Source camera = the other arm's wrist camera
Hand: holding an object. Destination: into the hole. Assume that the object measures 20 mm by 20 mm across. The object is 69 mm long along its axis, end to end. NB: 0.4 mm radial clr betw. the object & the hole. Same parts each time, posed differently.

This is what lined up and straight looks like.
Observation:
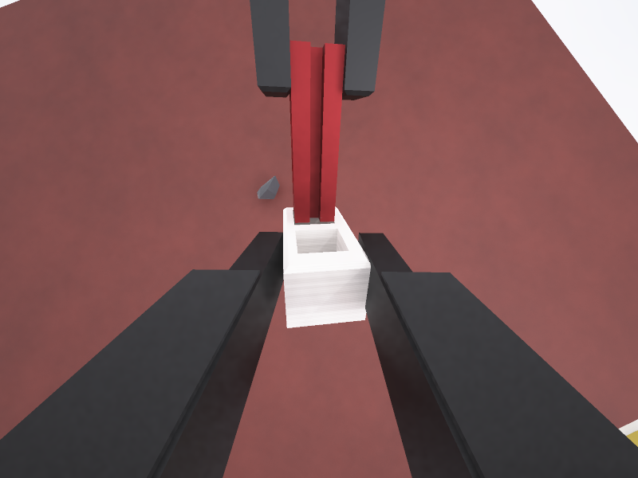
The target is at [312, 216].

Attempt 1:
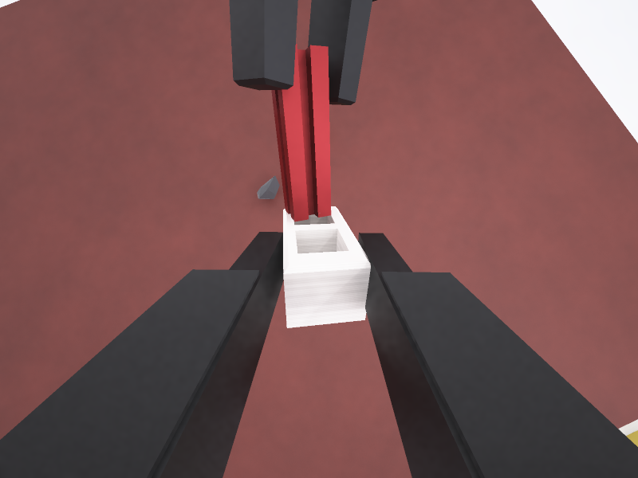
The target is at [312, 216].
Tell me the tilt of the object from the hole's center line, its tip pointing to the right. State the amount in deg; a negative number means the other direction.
4

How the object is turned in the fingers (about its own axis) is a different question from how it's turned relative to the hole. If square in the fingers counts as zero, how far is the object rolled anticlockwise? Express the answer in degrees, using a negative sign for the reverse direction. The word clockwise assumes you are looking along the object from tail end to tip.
-22

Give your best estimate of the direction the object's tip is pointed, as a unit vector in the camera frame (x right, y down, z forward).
[0.04, 0.89, 0.44]

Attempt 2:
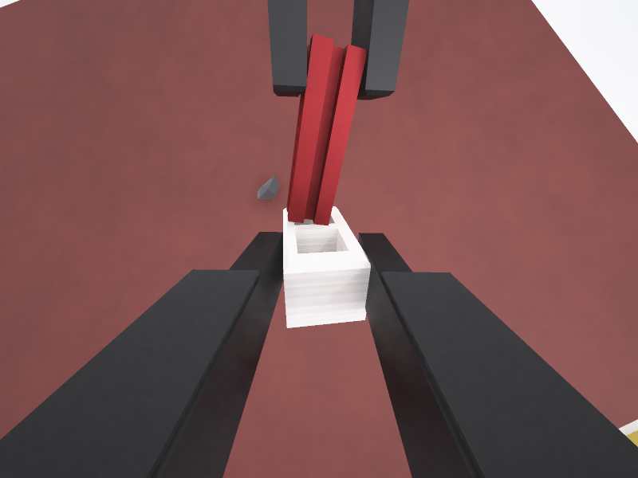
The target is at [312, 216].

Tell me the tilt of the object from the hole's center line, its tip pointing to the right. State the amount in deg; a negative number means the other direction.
-9

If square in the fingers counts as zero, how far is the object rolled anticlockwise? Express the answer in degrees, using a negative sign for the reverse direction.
0

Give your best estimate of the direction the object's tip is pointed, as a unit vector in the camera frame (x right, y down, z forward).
[-0.18, 0.88, 0.44]

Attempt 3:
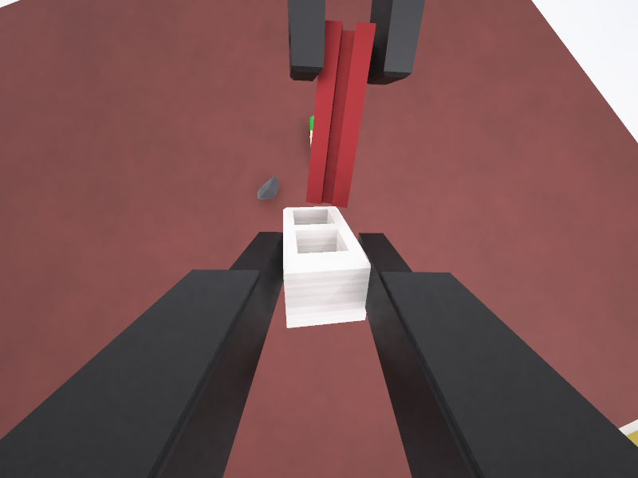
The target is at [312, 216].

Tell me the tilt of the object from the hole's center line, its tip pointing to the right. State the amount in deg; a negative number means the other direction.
-5

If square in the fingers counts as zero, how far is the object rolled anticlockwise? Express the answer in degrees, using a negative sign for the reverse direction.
-16

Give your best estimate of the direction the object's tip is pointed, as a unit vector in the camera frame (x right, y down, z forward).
[-0.11, 0.94, 0.33]

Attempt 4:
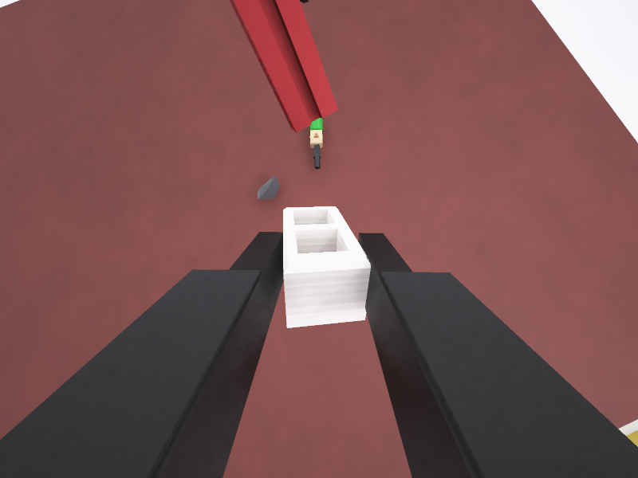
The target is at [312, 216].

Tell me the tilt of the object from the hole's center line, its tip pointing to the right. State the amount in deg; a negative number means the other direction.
26

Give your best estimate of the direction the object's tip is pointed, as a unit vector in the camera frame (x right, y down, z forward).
[0.42, 0.73, 0.54]

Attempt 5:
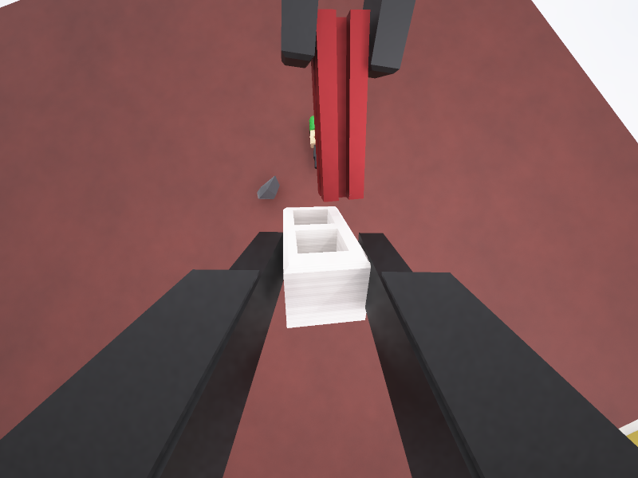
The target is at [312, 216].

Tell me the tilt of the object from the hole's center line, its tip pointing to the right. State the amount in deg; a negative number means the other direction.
4

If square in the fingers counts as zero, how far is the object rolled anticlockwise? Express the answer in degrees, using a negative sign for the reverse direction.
0

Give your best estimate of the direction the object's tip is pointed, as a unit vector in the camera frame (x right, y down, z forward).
[0.05, 0.90, 0.43]
